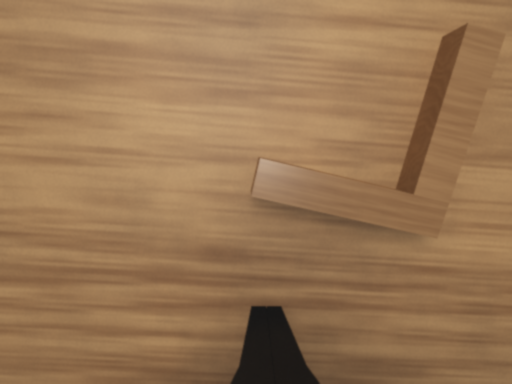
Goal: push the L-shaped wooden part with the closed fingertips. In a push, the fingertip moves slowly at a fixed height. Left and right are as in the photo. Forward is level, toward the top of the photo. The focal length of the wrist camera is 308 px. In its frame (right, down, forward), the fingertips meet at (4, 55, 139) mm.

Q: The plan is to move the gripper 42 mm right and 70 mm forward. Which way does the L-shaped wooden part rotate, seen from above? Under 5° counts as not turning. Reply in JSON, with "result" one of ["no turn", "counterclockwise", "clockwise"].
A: {"result": "clockwise"}

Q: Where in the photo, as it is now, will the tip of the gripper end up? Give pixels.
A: (365, 157)

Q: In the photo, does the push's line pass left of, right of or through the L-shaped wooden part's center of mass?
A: Left of it

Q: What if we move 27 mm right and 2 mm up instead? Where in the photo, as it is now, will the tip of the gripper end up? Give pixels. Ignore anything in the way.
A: (327, 314)

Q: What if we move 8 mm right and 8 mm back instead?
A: (283, 328)
